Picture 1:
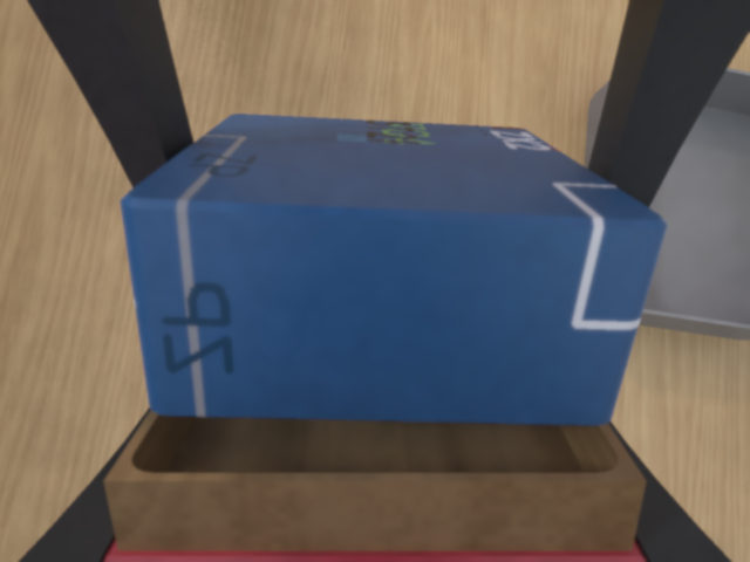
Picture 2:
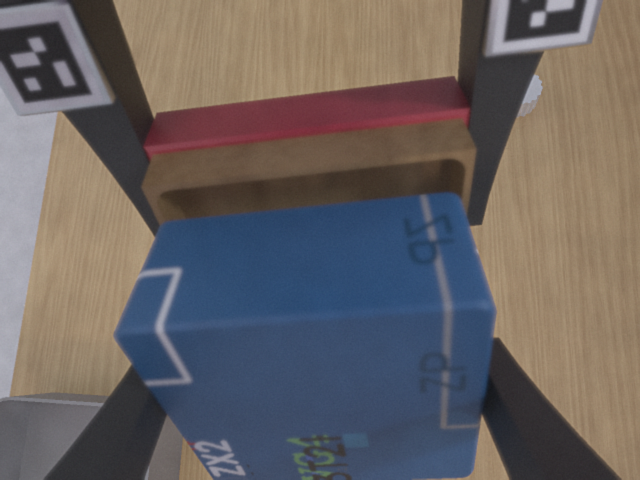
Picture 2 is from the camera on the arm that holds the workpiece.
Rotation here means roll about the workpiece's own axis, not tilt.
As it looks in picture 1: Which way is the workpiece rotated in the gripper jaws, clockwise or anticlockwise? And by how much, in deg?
Anticlockwise, 7°
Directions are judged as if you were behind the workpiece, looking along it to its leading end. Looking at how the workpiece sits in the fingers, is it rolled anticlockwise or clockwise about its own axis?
Anticlockwise
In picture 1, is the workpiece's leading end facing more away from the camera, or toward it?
Away
